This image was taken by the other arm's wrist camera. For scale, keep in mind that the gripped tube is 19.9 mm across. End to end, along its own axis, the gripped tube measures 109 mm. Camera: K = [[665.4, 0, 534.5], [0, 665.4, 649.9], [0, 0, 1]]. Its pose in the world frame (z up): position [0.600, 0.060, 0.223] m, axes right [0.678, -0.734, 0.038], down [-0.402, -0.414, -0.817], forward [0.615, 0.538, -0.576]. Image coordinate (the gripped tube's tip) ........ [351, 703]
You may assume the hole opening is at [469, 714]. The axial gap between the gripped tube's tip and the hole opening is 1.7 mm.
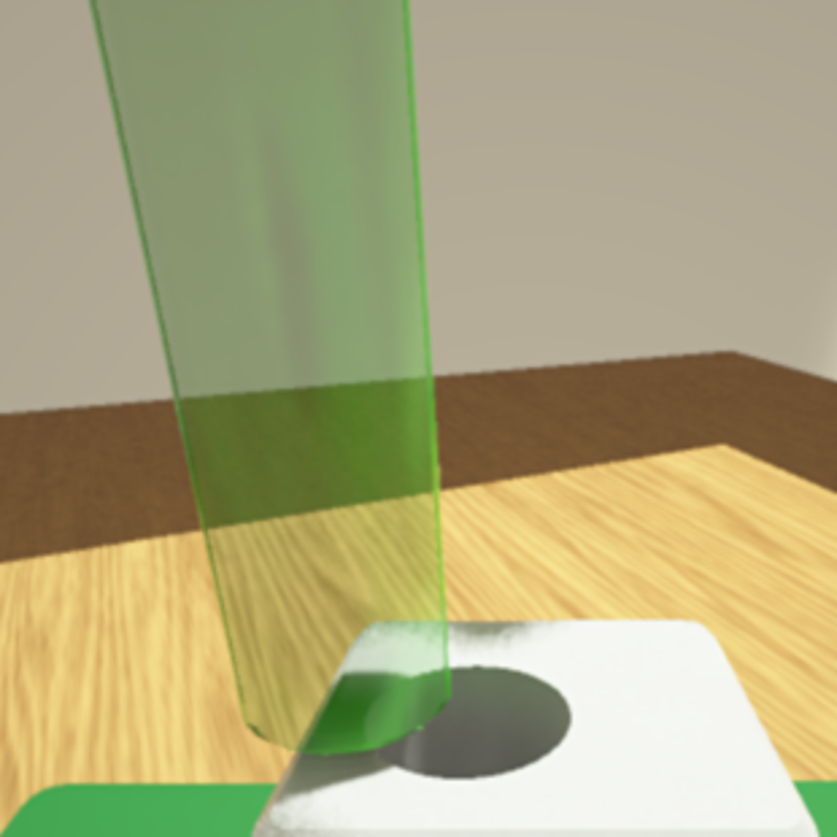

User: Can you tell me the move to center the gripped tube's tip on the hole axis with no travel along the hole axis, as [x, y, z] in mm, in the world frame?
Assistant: [8.3, -8.1, 0.4]
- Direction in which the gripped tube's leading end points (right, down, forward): [0.00, 0.91, 0.42]
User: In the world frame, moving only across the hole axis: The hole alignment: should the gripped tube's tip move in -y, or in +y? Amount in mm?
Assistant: -y, 8.1 mm
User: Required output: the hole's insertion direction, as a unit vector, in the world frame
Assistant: [-0.07, -0.12, -0.99]
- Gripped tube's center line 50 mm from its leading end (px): [265, 58]
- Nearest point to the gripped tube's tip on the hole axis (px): [468, 700]
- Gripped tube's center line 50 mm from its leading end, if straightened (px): [251, 45]
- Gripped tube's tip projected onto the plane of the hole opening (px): [353, 717]
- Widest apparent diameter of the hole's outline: 208 px
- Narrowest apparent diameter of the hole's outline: 115 px
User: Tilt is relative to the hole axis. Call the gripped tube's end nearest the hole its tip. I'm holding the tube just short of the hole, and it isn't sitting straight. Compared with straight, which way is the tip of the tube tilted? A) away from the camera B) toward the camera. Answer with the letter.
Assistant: B
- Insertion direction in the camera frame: [0.00, 0.88, 0.47]
